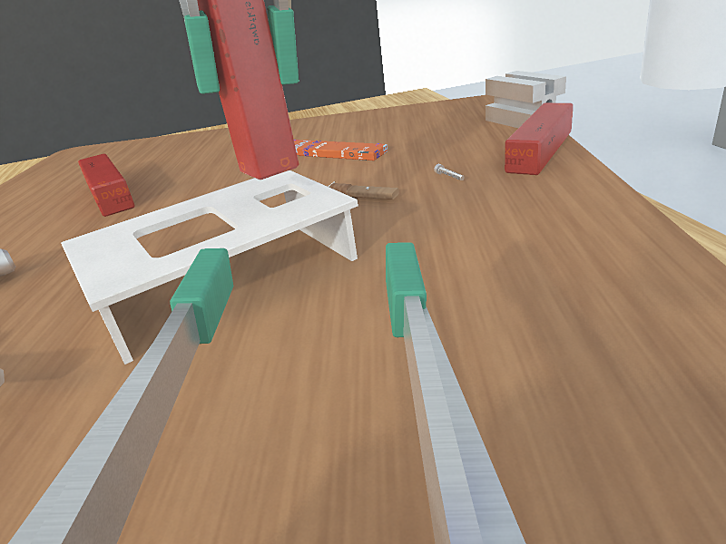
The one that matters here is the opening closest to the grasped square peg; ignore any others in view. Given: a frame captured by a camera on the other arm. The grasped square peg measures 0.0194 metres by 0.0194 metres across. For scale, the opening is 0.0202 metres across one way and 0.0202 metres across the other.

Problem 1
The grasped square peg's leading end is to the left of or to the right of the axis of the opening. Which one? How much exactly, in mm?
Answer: 2.5 mm left
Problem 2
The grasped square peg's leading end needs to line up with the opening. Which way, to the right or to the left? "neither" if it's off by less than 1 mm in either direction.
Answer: Right
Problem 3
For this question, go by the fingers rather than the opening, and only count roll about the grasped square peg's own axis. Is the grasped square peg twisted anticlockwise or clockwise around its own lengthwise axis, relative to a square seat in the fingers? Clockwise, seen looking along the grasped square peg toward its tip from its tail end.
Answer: Anticlockwise
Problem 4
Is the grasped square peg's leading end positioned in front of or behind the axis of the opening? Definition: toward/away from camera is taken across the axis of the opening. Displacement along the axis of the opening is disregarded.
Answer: In front
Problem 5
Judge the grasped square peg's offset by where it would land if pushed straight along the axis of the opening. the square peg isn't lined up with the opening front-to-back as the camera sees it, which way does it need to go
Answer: back, away from the camera
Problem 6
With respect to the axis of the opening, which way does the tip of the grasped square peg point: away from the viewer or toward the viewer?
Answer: Toward
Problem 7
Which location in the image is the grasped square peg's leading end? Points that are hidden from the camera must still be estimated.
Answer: [269, 170]
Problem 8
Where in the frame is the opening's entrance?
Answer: [281, 195]
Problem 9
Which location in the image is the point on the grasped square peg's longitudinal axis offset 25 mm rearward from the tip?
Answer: [254, 108]
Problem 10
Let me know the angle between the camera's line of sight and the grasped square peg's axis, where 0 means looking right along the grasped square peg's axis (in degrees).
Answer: 75
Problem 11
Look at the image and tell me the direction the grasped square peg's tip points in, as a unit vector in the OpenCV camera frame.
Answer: [0.15, 0.87, 0.47]
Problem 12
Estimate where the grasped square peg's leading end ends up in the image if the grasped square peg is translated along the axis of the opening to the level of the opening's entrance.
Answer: [276, 201]
